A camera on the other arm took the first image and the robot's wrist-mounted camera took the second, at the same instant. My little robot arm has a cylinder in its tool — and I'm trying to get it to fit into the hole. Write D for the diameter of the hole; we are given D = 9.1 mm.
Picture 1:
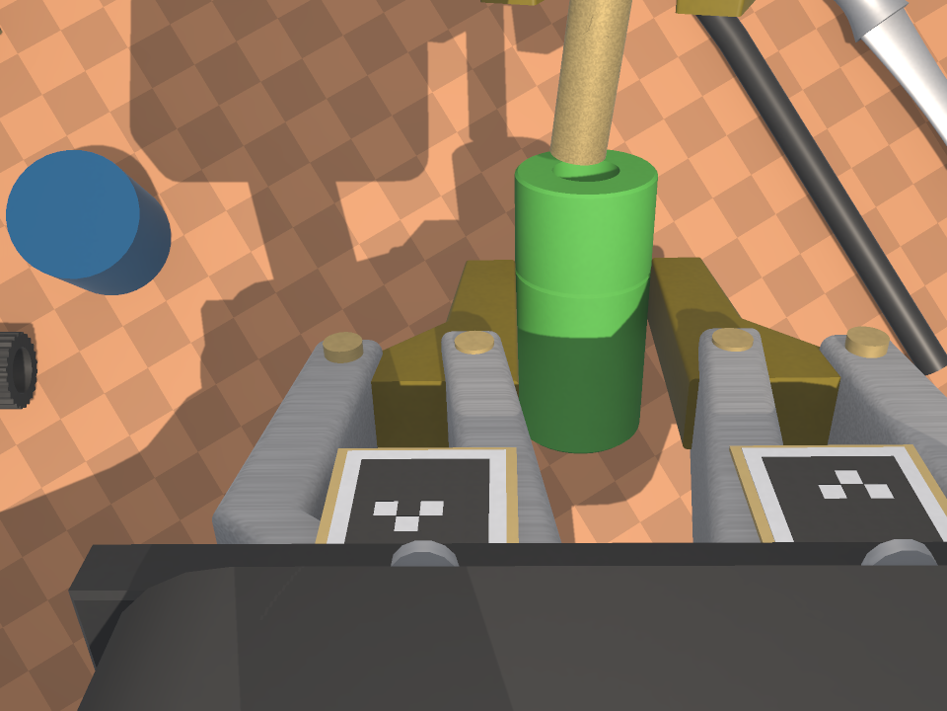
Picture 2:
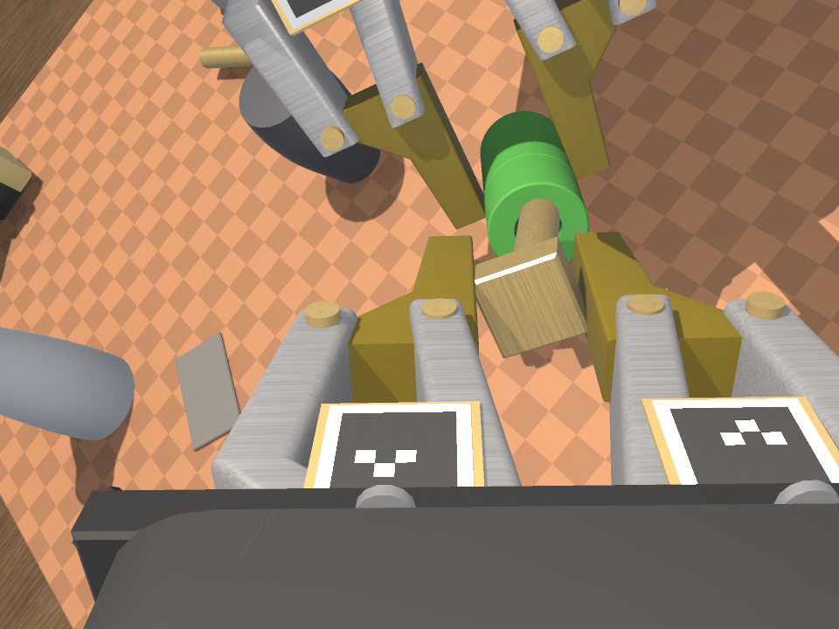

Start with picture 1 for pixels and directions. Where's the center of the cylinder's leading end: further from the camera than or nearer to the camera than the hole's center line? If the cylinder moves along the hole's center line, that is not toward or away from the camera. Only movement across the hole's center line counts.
Nearer

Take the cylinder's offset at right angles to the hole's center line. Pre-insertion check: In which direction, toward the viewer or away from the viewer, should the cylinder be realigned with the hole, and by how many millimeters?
Away from the viewer, 4 mm

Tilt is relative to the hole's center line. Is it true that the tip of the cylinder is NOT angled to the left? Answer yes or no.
no

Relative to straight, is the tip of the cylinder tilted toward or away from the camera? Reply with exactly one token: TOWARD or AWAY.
AWAY

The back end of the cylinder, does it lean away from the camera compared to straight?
No
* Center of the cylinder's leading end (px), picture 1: [577, 152]
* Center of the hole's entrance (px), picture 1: [585, 169]
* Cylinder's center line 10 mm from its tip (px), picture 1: [589, 76]
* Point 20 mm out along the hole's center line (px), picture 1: [591, 14]
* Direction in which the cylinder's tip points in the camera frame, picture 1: [-0.07, 0.80, 0.60]
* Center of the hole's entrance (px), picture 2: [538, 229]
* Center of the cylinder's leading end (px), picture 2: [539, 217]
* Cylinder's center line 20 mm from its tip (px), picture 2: [534, 264]
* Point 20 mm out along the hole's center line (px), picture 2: [549, 283]
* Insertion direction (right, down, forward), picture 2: [0.03, -0.53, 0.85]
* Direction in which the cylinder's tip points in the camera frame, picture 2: [0.17, -0.48, 0.86]
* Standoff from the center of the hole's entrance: 4 mm
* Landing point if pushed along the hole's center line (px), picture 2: [537, 208]
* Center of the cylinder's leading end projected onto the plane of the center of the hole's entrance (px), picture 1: [576, 180]

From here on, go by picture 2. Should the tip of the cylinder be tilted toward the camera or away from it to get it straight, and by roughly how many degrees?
Toward the camera, 5°

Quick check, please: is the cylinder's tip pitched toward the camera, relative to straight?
No
